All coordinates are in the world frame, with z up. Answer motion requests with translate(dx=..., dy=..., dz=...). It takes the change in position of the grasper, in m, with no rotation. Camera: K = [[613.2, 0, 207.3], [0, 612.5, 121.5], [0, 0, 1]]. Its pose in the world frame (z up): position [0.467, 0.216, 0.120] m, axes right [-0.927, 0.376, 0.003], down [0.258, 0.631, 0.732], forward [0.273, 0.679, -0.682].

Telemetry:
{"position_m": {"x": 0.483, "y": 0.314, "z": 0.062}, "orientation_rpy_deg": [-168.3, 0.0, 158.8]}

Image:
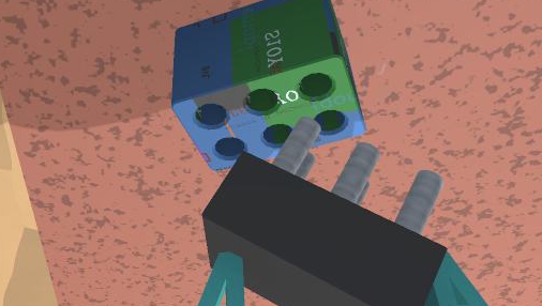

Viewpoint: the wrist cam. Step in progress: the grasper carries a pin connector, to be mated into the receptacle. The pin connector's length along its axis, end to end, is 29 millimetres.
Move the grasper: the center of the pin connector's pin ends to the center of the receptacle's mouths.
translate(dx=0.018, dy=0.000, dz=-0.019)
